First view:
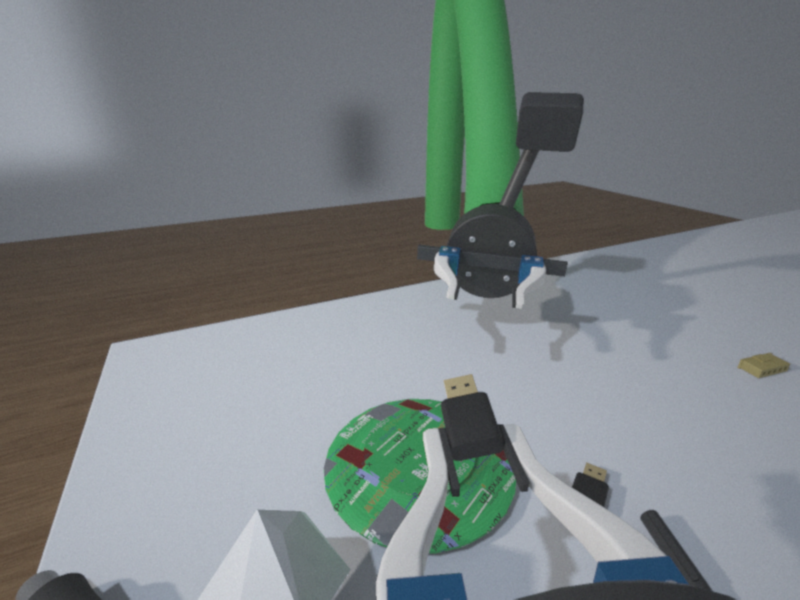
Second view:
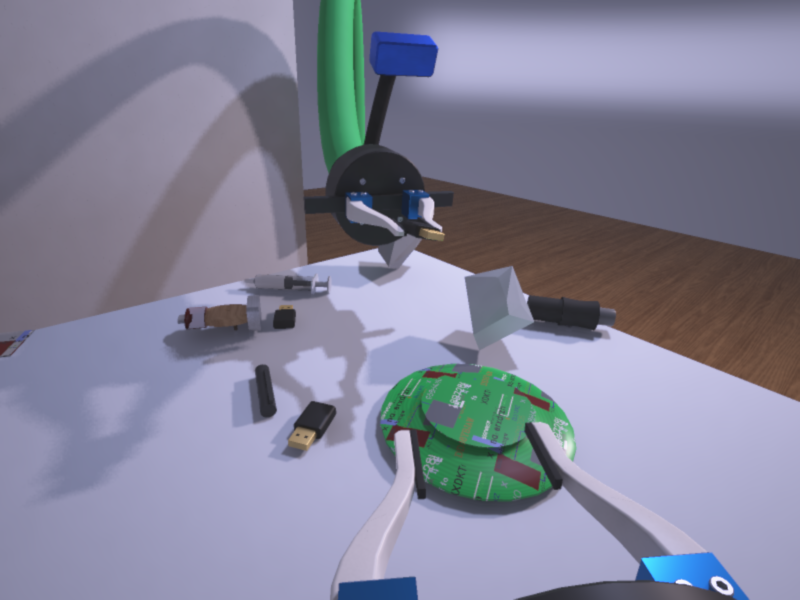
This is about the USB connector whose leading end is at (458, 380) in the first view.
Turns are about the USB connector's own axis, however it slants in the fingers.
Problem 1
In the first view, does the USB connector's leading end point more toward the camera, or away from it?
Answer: away

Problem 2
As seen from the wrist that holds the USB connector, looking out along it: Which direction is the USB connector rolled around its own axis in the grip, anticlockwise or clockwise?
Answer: anticlockwise

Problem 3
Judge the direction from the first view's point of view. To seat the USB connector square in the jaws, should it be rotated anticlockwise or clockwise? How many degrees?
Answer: 12° clockwise
